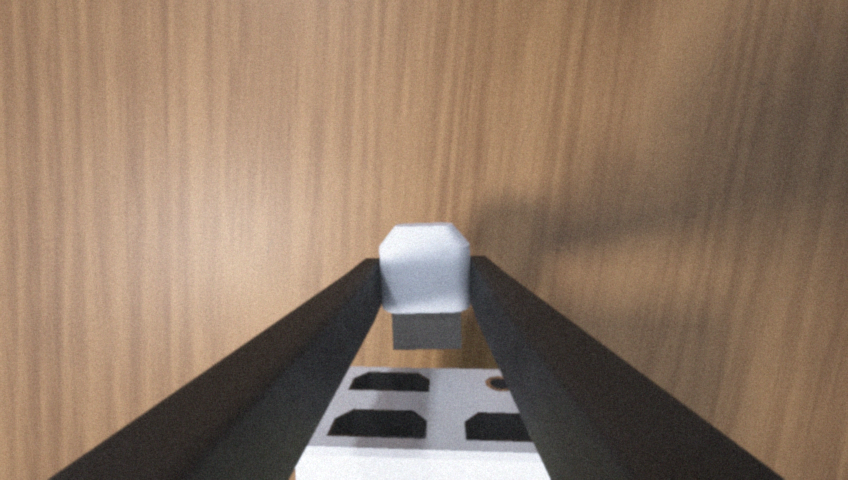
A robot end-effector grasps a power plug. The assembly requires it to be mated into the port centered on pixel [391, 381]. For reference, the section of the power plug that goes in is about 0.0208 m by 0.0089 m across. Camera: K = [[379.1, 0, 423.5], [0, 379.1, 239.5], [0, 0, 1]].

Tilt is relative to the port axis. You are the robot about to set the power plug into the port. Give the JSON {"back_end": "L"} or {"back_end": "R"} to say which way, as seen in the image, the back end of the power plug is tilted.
{"back_end": "L"}

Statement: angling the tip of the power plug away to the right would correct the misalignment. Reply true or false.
false

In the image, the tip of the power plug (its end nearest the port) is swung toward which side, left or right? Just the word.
right

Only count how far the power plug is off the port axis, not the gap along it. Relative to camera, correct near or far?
Near

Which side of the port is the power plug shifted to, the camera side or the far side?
The far side, 8.7 mm.

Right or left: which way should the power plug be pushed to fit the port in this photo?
It should be pushed to the left.

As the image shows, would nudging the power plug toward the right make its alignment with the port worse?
Yes

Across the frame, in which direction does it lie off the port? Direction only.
right
